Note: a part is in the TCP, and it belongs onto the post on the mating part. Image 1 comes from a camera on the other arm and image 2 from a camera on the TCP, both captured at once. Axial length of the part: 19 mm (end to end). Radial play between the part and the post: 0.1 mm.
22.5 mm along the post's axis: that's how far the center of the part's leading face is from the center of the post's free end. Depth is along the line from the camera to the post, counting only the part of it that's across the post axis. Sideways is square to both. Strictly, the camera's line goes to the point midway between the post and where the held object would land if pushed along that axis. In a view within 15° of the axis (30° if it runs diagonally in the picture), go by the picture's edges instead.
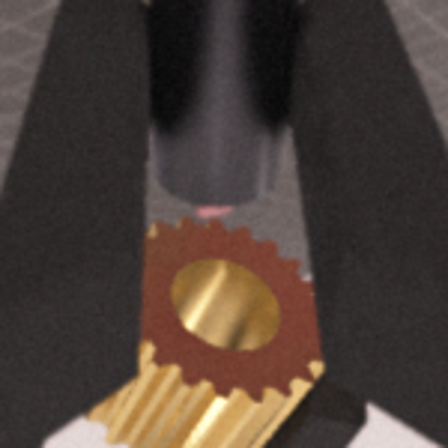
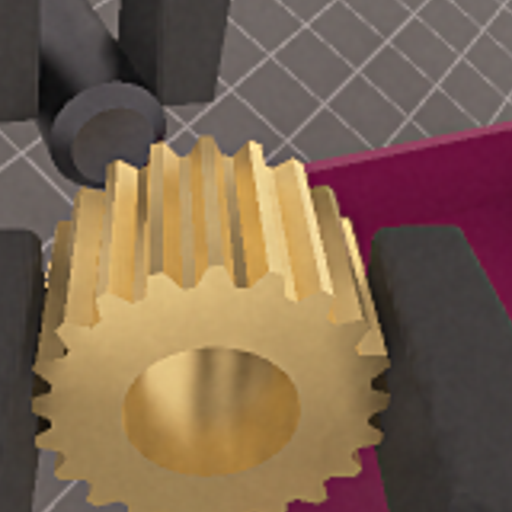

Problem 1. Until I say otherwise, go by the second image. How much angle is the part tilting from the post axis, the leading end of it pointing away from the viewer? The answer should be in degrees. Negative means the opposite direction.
11.2

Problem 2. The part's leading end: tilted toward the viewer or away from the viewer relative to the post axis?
Away

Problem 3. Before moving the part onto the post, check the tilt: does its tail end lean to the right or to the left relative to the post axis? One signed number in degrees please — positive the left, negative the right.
15.7

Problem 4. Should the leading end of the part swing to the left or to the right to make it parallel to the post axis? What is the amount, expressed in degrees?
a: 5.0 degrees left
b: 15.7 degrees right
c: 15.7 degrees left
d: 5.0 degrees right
c

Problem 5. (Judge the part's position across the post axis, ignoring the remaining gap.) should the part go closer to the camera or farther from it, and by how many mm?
closer to the camera, 1 mm
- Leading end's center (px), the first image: (226, 303)
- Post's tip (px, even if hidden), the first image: (217, 173)
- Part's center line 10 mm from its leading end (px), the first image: (197, 349)
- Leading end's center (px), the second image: (203, 272)
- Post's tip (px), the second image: (113, 146)
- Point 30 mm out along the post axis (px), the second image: (216, 324)
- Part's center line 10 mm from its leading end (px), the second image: (207, 343)
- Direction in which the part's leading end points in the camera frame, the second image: [0.03, -0.44, 0.90]
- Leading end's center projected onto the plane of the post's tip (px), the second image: (129, 147)
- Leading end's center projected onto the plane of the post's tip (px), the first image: (234, 170)

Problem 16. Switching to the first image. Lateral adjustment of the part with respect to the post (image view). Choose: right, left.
Left

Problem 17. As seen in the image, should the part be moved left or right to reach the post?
Left
